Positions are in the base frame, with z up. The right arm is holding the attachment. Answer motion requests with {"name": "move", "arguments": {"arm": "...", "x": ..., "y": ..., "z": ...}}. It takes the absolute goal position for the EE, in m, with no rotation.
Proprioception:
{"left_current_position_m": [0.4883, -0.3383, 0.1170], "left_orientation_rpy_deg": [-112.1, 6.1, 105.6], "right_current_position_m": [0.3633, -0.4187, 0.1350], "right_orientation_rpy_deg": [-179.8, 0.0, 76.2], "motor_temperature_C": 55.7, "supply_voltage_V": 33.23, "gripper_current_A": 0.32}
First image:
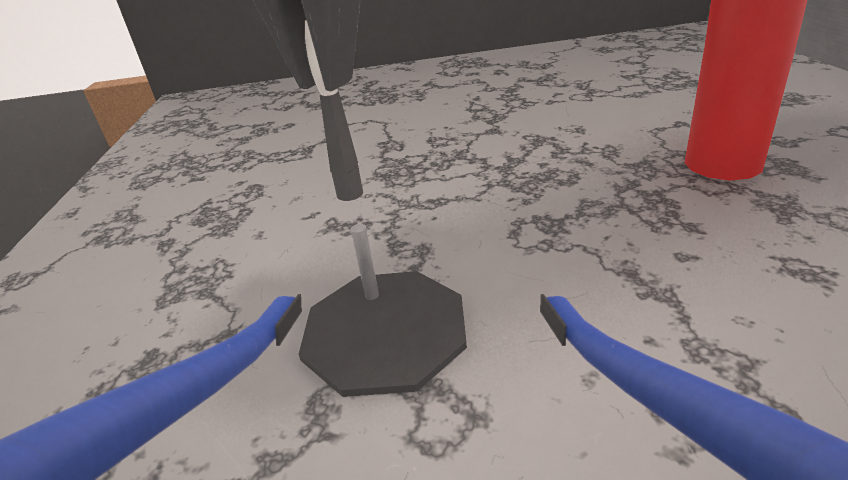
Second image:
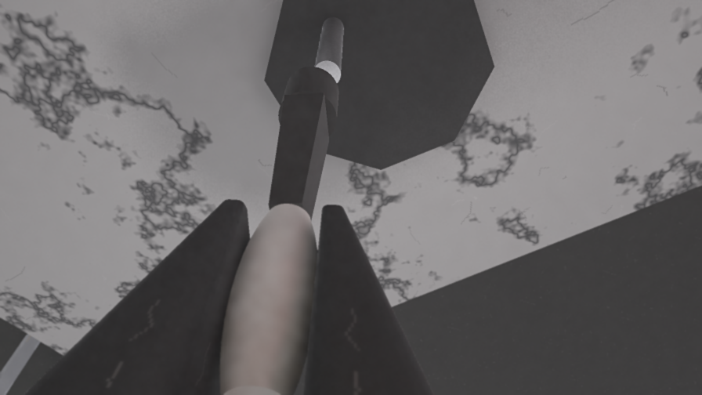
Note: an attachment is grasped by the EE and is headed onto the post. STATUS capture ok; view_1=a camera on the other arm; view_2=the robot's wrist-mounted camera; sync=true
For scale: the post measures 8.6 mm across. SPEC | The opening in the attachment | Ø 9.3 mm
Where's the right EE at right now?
[0.3633, -0.4187, 0.1350]
